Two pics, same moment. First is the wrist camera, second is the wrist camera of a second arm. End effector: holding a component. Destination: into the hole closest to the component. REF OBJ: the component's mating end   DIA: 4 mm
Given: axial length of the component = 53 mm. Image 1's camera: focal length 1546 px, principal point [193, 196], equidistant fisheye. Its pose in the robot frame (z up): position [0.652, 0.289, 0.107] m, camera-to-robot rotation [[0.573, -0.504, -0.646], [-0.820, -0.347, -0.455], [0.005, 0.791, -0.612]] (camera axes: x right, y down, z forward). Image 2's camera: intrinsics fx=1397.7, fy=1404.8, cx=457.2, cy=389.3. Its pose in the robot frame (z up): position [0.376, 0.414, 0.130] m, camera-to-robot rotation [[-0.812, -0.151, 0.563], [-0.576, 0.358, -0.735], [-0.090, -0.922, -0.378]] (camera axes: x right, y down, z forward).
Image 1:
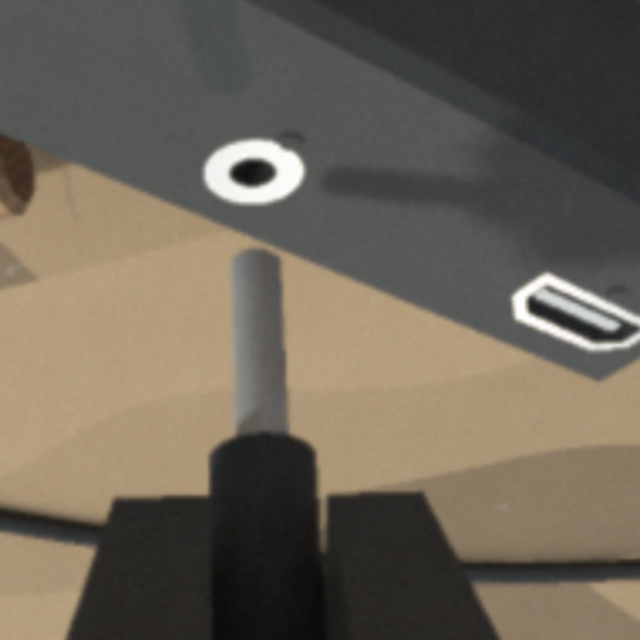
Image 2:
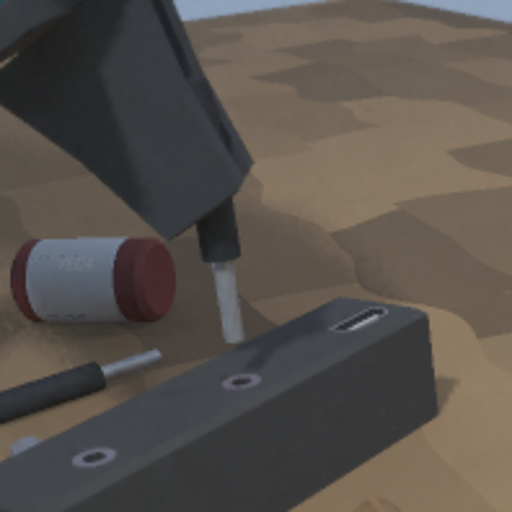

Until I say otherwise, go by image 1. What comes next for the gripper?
It's lined up and straight, so slide it straight in.
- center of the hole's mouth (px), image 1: [253, 172]
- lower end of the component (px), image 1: [255, 257]
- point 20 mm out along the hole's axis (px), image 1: [260, 379]
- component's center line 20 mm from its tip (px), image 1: [263, 482]
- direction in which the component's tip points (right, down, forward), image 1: [-0.01, -0.79, 0.61]
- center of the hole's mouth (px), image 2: [241, 381]
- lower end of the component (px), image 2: [235, 342]
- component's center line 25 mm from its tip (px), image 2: [216, 222]
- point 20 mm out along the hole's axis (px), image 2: [226, 289]
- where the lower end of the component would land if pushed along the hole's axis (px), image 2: [241, 381]
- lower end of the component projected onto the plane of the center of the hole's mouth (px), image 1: [252, 172]
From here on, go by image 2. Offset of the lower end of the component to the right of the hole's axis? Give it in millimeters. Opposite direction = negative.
0.0
